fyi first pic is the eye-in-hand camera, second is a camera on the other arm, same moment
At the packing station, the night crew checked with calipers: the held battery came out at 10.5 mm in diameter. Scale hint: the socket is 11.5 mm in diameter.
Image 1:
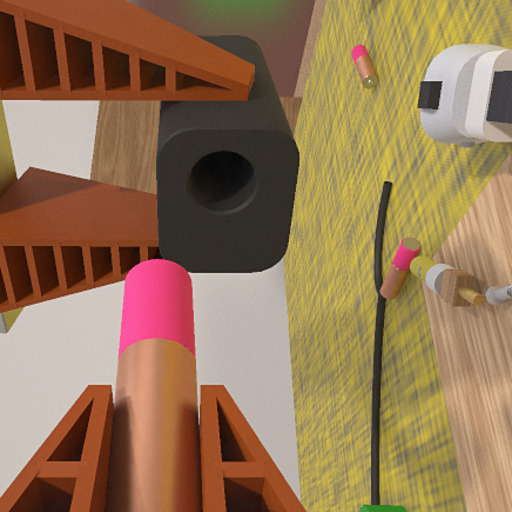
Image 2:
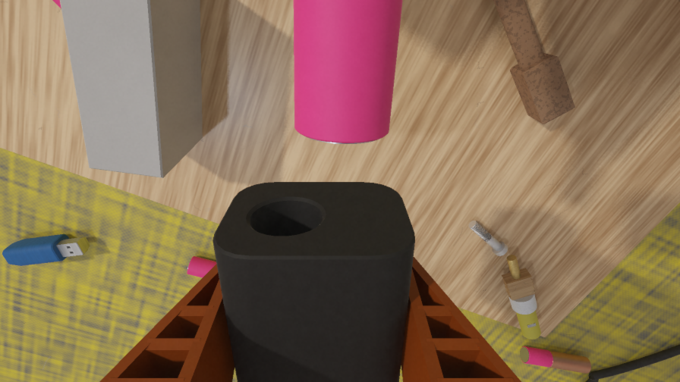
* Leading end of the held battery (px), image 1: (158, 284)
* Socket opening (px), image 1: (222, 183)
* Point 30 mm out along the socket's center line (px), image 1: (235, 296)
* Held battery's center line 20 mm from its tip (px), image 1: (156, 385)
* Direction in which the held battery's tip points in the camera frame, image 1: [-0.01, -0.65, 0.76]
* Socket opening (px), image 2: (286, 214)
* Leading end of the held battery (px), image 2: (341, 130)
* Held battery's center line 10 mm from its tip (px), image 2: (346, 34)
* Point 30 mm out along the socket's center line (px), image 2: (271, 0)
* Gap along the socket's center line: 16.8 mm
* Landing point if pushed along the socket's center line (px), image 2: (340, 254)
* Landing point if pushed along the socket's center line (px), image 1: (161, 225)
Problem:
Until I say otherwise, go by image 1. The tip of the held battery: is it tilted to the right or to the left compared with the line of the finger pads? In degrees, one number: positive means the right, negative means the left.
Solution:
-1
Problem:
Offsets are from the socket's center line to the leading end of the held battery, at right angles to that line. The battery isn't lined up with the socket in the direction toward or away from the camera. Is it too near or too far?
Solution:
Too far
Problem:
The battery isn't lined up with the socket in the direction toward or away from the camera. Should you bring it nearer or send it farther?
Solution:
Nearer
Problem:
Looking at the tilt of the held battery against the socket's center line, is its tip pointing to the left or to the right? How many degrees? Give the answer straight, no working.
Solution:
1 degree left
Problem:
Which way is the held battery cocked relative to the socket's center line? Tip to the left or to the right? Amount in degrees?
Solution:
1 degree left
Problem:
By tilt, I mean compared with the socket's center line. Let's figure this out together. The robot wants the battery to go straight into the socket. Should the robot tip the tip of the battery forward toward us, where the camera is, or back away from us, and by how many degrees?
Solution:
Back away from us, 2 degrees.
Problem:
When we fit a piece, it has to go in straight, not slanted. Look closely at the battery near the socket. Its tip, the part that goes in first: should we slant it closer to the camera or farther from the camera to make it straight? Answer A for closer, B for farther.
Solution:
B
